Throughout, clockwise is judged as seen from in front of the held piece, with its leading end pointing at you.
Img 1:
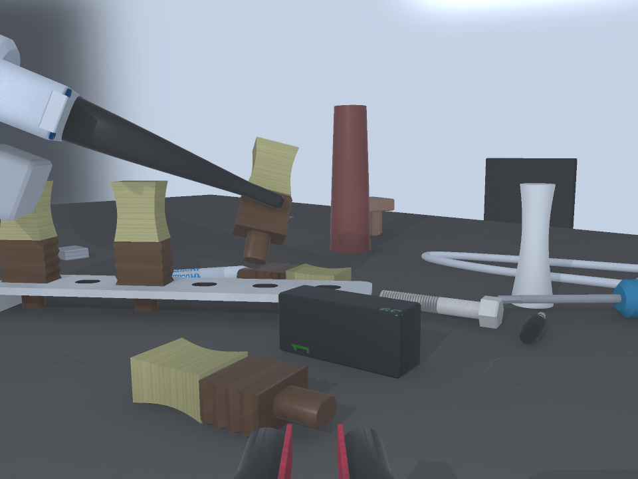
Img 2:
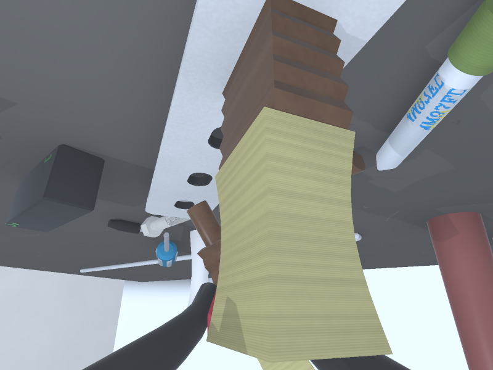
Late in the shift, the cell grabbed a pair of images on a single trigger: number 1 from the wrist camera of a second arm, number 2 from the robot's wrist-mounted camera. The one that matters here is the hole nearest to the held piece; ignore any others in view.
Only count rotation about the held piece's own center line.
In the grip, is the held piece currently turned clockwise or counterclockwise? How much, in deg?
7 degrees counterclockwise
